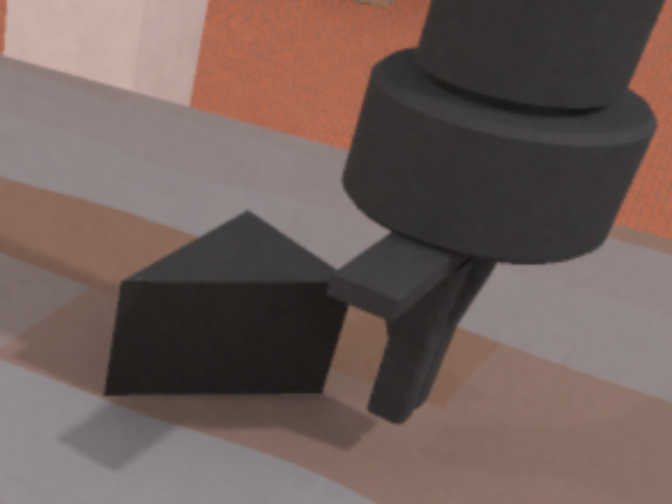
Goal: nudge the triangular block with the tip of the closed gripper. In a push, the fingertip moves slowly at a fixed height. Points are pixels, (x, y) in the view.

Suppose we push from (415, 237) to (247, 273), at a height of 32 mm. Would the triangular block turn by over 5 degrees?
No
